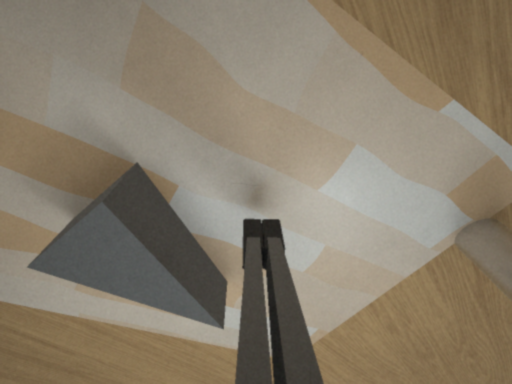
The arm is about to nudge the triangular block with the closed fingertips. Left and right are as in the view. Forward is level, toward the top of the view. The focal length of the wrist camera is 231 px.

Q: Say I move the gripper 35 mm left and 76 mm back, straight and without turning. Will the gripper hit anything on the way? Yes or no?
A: Yes

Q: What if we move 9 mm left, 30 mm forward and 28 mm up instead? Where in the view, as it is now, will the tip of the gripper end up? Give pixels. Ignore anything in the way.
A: [240, 221]

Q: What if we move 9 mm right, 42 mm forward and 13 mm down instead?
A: [278, 145]

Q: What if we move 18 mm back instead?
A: [260, 252]
